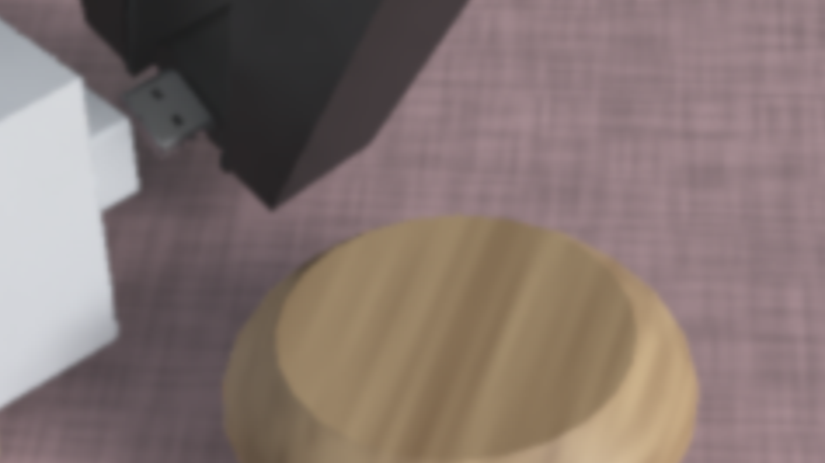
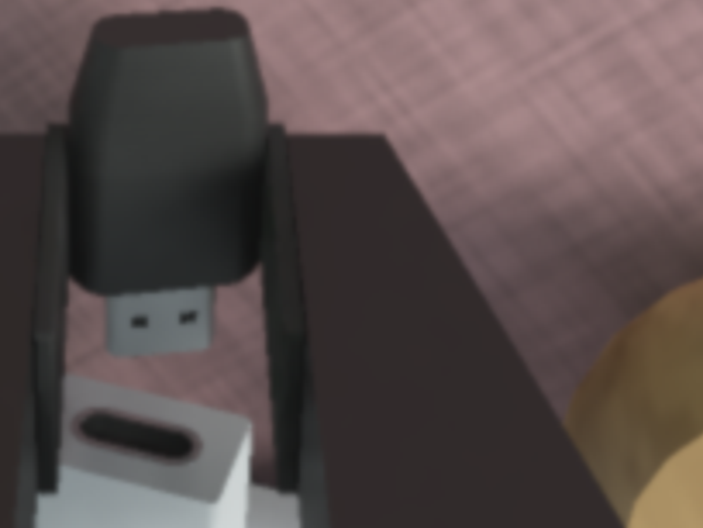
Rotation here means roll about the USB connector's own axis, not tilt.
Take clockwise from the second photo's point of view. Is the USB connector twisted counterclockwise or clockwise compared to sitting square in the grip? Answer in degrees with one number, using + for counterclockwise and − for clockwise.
10

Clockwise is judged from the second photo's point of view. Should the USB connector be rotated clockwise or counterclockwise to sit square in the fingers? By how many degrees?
10° clockwise

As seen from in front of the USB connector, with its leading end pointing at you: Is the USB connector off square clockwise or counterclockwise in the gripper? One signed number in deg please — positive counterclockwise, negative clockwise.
-10

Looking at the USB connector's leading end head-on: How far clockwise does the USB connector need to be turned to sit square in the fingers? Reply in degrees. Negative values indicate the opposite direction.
-10

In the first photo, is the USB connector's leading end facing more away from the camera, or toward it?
toward
